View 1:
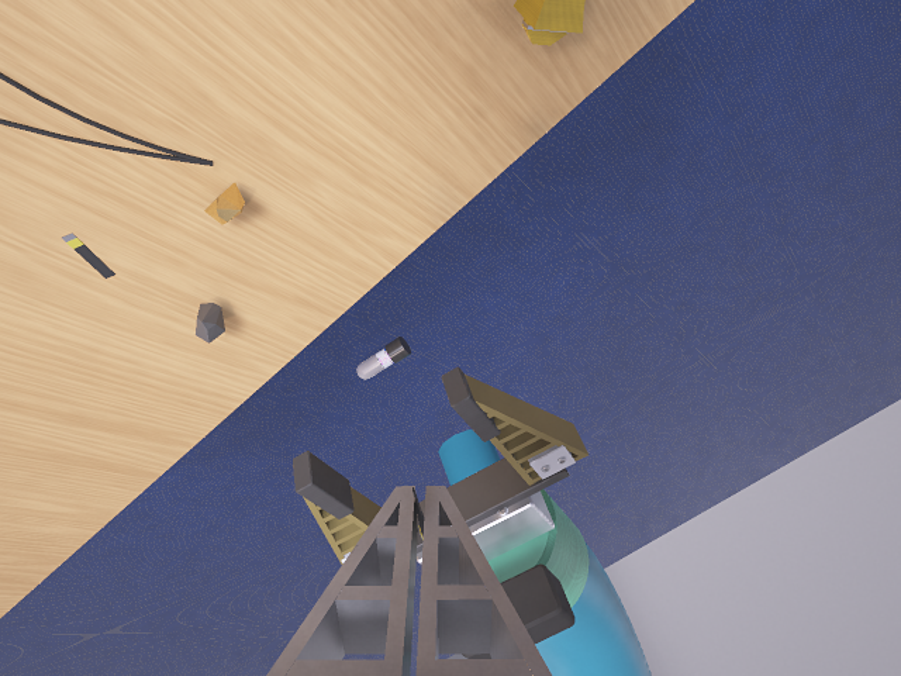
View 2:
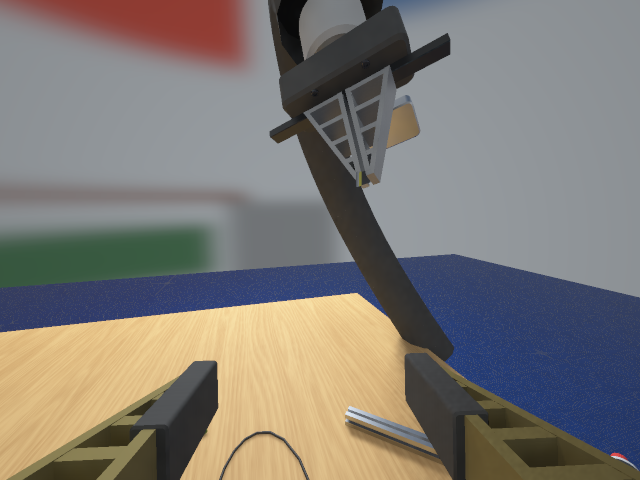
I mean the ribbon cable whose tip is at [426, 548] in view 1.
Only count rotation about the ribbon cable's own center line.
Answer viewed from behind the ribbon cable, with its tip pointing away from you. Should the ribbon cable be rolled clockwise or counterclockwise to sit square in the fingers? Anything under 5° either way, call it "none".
clockwise
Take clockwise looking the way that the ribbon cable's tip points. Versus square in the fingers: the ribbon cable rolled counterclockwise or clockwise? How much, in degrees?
20° counterclockwise
